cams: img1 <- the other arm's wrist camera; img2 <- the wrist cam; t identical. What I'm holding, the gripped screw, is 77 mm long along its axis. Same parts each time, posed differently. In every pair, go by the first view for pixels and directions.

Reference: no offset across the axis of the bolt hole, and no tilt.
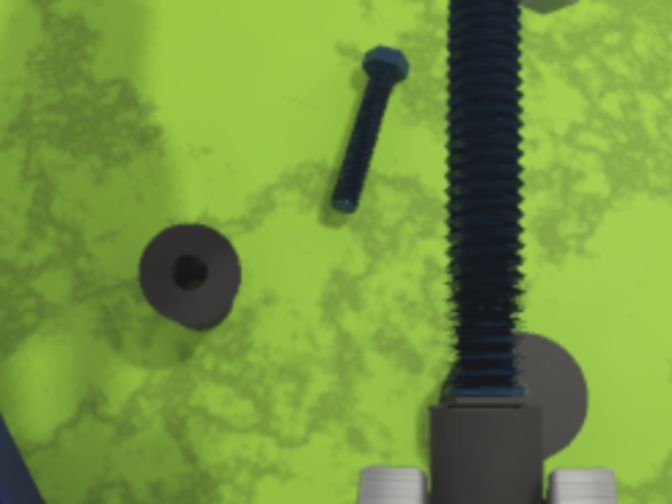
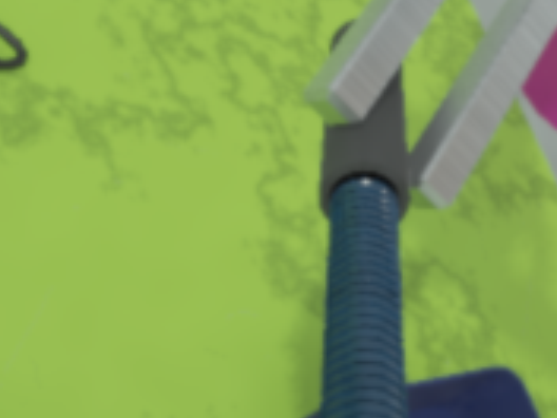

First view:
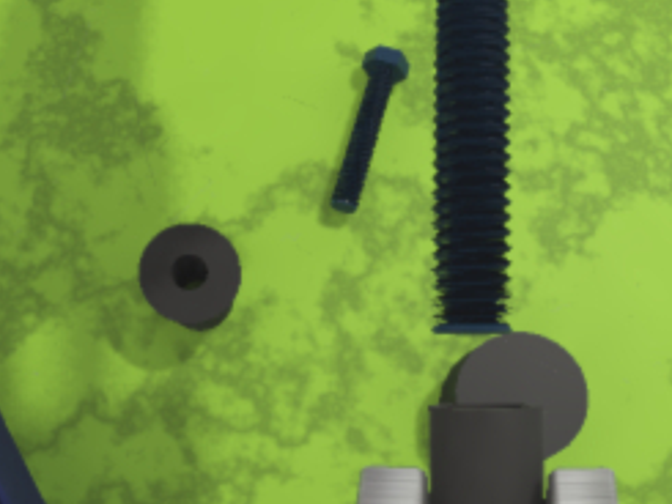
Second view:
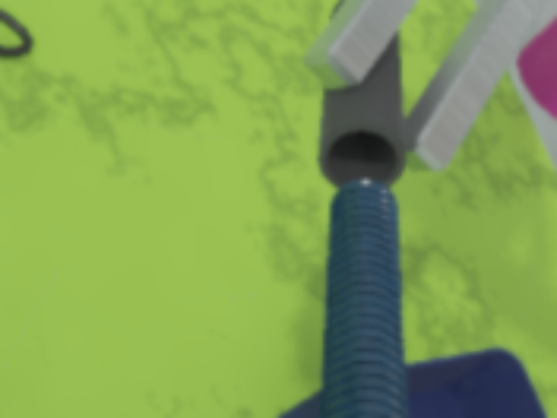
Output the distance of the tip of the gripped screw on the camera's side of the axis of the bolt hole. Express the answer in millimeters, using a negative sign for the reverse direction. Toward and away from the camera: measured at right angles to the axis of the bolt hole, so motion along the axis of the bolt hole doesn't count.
-1.1

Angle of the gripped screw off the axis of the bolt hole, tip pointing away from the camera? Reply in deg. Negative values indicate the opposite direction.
0
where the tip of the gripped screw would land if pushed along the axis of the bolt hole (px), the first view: [472, 405]

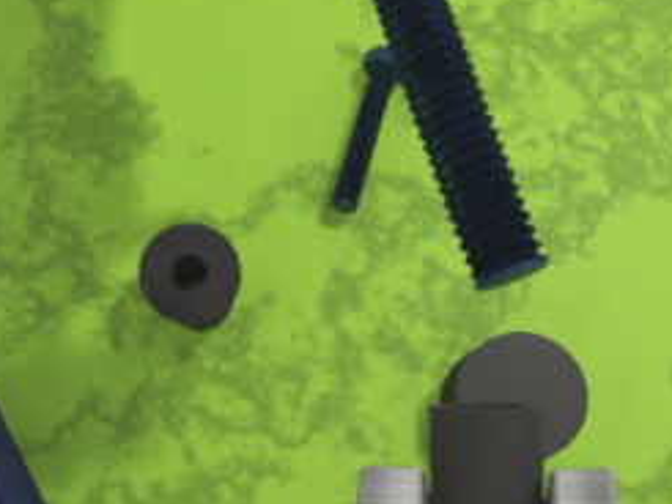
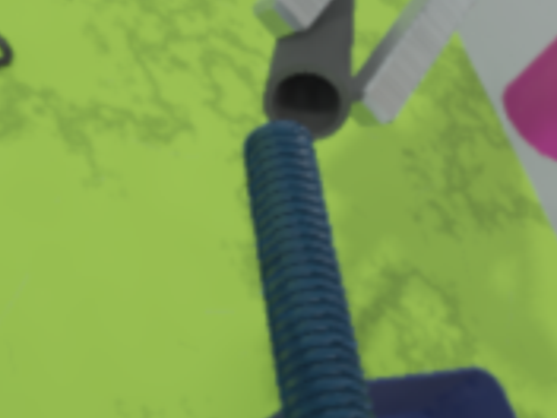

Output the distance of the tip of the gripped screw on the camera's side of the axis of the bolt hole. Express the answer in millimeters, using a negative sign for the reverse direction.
-1.2

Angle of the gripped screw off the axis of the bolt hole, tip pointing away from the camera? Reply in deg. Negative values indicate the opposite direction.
-2
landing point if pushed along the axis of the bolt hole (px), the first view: [514, 405]

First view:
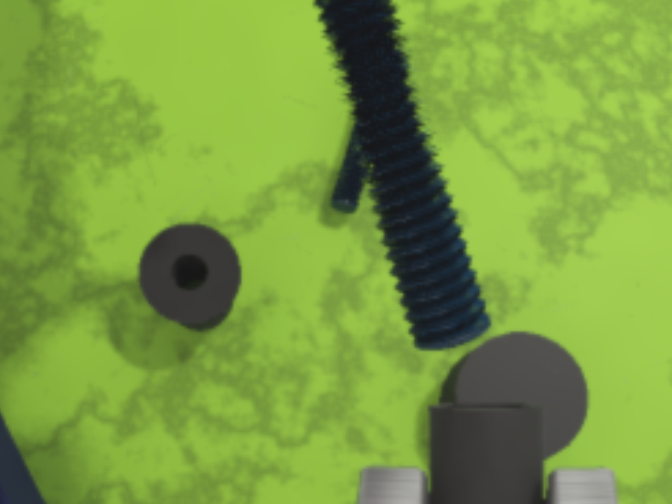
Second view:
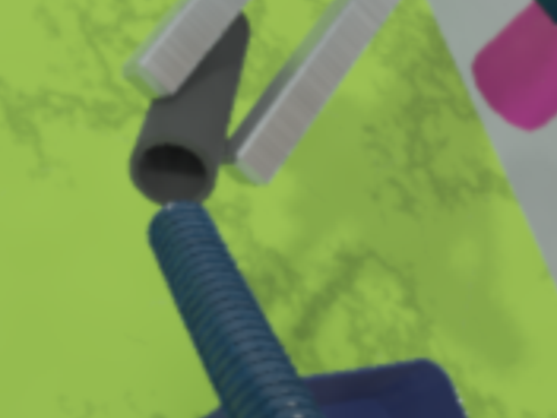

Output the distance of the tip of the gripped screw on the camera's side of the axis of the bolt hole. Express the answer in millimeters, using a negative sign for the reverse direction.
-0.8

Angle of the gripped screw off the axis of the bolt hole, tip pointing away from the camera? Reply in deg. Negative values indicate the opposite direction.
20
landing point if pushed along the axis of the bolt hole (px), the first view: [453, 405]

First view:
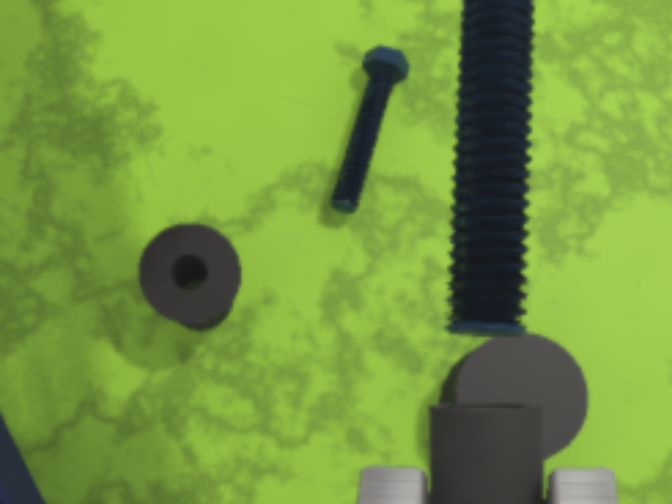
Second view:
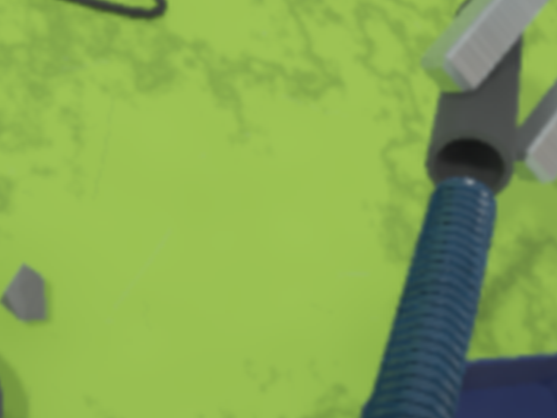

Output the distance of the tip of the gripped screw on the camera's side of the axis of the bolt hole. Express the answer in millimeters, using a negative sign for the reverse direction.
0.0

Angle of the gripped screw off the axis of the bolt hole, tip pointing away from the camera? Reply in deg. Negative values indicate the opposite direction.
-3
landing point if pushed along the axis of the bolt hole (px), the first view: [486, 406]

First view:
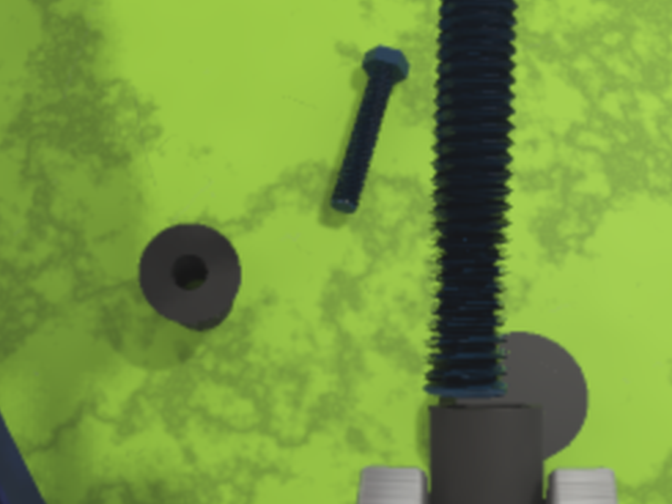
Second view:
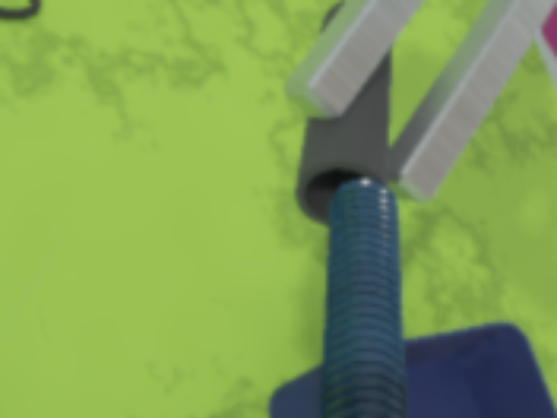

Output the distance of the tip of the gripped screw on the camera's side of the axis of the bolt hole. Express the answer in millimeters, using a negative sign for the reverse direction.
2.9

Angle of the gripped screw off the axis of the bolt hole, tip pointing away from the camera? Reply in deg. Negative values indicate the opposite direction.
5
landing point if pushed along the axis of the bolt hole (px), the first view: [465, 407]
